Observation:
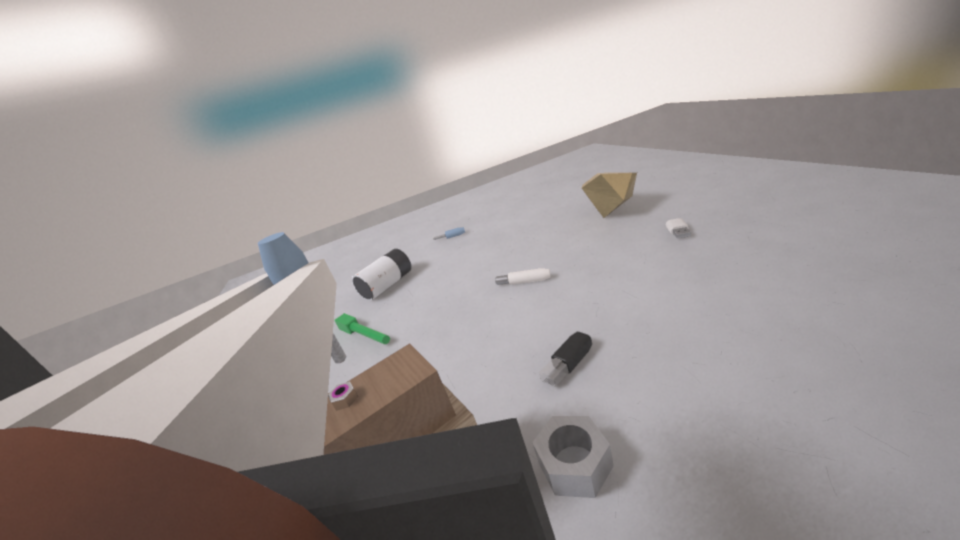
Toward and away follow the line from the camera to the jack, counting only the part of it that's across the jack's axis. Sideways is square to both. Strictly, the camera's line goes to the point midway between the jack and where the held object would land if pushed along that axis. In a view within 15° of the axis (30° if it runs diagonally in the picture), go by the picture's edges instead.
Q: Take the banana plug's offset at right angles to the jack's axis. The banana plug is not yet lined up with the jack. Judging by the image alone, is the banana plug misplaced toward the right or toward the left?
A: Toward the right
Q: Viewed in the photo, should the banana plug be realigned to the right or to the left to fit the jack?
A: Left
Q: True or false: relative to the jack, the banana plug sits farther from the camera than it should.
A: False
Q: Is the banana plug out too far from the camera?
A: No
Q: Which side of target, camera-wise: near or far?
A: Near.
